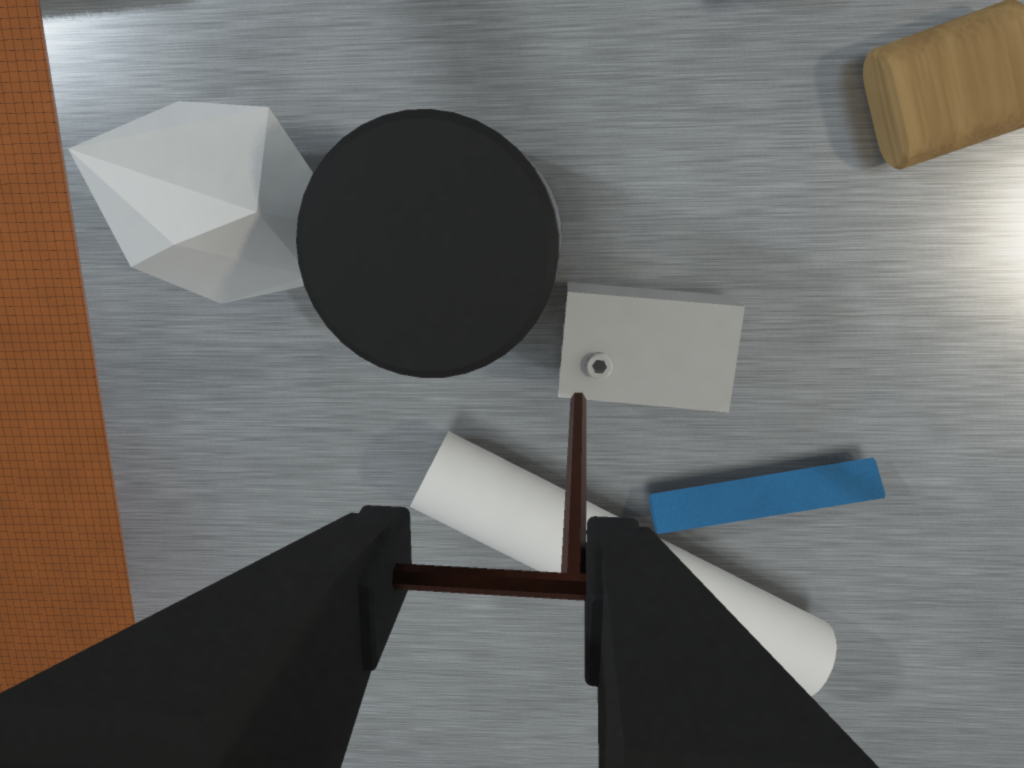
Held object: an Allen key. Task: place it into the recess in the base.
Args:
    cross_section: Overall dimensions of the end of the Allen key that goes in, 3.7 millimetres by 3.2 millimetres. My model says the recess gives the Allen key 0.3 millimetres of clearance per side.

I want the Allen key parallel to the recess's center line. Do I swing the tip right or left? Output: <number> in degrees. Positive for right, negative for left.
-1

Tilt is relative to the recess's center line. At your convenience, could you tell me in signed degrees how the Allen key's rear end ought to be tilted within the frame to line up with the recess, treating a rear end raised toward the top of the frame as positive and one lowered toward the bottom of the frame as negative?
+6°

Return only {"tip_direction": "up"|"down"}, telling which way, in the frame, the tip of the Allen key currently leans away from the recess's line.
{"tip_direction": "up"}

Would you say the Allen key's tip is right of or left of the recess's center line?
Left

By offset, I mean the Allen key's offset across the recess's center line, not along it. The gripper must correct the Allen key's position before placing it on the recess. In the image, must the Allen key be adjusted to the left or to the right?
To the right
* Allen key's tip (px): [578, 398]
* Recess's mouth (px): [599, 366]
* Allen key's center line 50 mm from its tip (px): [575, 505]
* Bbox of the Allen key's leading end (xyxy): [570, 392, 585, 405]
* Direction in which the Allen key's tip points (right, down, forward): [0.09, -0.34, 0.93]

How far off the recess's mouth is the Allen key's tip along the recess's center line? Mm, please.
Can't tell exactly when looking along the axis: roughly 28 to 50 mm. A side view would help.
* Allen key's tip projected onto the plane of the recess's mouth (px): [576, 367]
